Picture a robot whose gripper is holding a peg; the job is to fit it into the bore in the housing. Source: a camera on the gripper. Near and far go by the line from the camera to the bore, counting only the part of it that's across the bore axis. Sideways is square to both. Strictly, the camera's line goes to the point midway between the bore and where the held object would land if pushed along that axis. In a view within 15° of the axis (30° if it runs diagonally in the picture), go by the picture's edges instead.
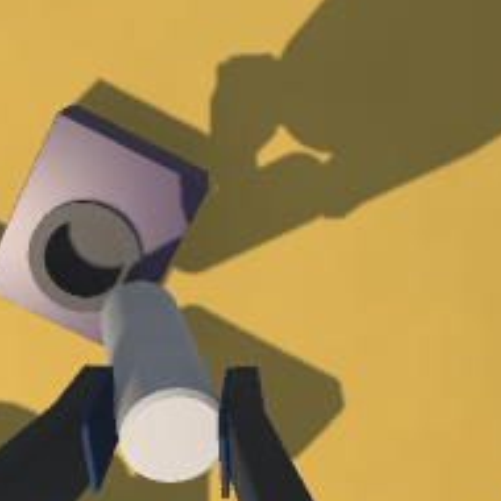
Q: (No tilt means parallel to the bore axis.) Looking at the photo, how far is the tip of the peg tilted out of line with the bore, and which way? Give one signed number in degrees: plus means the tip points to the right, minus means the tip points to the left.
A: -9.5°

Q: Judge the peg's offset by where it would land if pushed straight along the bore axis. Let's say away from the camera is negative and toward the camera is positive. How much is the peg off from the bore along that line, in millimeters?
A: -7.6 mm

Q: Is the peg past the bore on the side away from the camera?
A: Yes

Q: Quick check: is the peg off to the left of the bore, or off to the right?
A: It's off to the right.

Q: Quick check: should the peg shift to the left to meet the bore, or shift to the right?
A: It should shift to the left.
